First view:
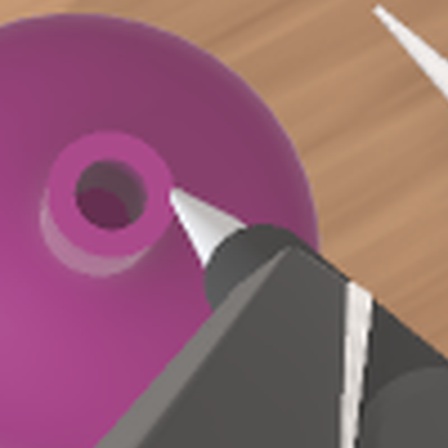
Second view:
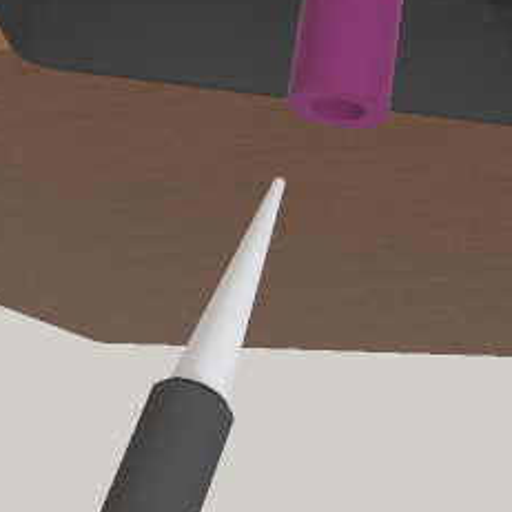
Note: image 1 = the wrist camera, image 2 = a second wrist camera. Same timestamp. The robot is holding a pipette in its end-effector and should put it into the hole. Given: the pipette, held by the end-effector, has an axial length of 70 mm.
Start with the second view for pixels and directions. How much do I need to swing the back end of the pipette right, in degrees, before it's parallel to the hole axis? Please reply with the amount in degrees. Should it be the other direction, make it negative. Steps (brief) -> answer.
Tip at (279, 181)
30 mm back along its center line: (192, 404)
If it were straight, that would be at (239, 441)
The difference has a component of 49.3 px left
At about 9.35 px/mm, that's 49.3 / 9.35 = 5.3 mm
Its back end leans asin(5.3 / 30) = 10° that way, so its tip points right
Final answer: +10

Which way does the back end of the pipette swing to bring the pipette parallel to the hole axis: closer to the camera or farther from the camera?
Farther

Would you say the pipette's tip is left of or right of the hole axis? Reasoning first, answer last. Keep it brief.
Tip at (279, 181), hole at (337, 109)
Gap along the axis ≈ 10.3 mm
Pushed straight in, it lands at (292, 101)
Its miss has a component of 45.6 px left
Scale that way ≈ 8.2 px/mm
Offset = 45.6 / 8.2 = 5.6 mm
Final answer: Left

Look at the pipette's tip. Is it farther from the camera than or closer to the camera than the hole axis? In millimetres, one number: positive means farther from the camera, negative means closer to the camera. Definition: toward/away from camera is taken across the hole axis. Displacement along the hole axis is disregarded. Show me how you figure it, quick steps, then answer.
Tip at (279, 181), hole at (337, 109)
Gap along the axis ≈ 10.3 mm
Pushed straight in, it lands at (292, 101)
Its miss has a component of 0.8 px closer to the camera
Scale that way ≈ 2.9 px/mm
Offset = 0.8 / 2.9 = 0.3 mm
Final answer: -0.3
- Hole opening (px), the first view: (111, 194)
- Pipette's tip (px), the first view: (176, 196)
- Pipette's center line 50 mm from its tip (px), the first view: (336, 352)
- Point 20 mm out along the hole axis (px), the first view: (123, 172)
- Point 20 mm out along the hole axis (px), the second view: (314, 269)
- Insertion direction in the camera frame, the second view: [0.17, -0.89, 0.42]
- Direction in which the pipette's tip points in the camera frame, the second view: [0.34, -0.69, 0.64]
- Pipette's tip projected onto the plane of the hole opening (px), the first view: (167, 206)

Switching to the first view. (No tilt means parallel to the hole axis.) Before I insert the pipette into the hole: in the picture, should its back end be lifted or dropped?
Lifted

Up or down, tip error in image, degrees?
Up 18°
